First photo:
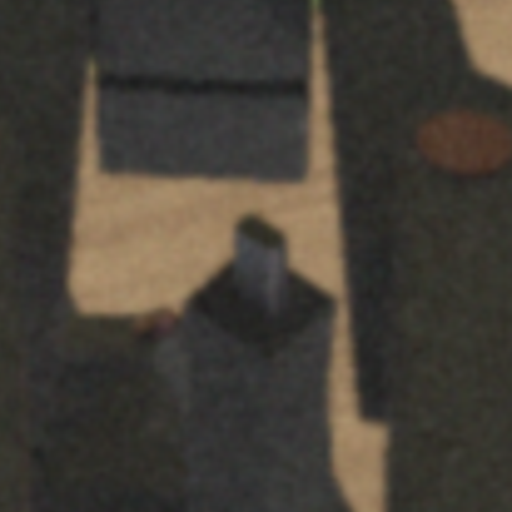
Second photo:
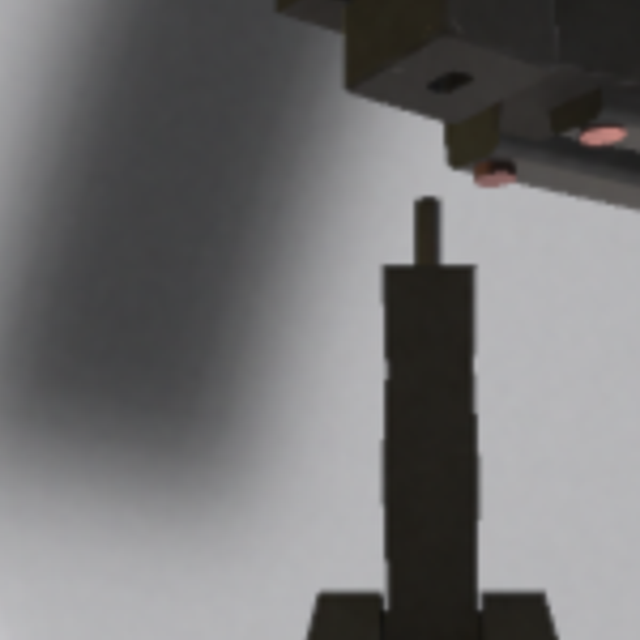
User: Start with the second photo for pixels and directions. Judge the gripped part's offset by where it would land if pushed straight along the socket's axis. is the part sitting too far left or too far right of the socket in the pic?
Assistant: too far left
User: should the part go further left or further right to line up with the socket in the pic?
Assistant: further right
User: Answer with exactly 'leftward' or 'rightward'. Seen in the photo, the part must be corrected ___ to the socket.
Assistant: rightward
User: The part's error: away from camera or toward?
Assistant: Away from the camera.
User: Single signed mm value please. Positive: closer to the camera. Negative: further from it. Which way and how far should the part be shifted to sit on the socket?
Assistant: 3.1
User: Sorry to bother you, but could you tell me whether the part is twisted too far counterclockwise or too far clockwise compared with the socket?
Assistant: Counterclockwise
